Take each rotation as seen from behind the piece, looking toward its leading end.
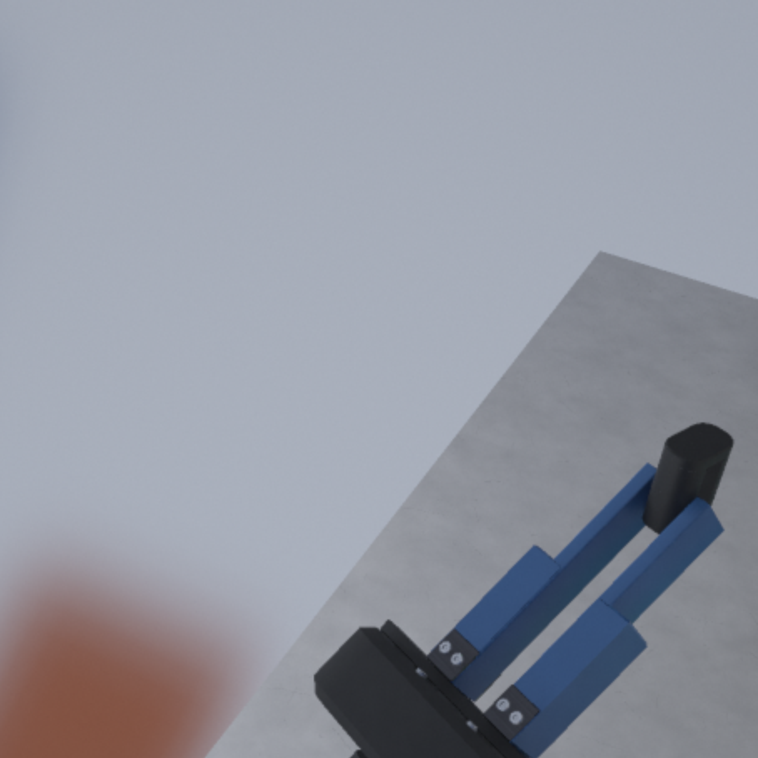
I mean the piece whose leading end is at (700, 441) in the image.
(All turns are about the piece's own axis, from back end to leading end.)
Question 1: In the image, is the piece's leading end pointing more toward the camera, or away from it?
toward

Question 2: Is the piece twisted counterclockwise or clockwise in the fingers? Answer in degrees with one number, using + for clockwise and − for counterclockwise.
7
